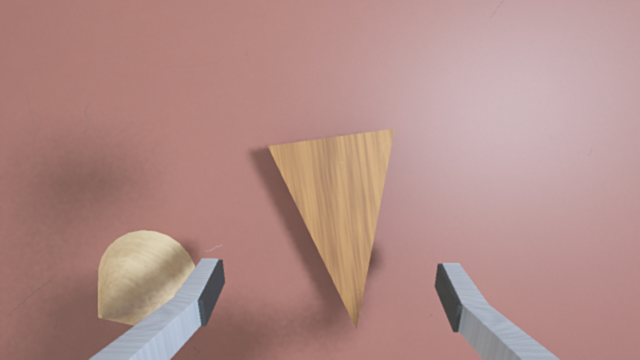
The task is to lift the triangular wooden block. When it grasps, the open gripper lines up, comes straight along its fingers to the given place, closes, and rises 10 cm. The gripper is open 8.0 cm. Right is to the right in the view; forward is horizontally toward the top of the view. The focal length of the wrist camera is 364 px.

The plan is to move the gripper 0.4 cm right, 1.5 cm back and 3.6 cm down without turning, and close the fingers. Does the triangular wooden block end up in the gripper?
Yes

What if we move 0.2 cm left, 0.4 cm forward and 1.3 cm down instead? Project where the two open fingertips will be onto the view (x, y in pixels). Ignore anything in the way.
(228, 250) and (421, 253)

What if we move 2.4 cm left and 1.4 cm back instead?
(162, 303) and (369, 308)

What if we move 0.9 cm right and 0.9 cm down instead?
(252, 263) and (451, 266)
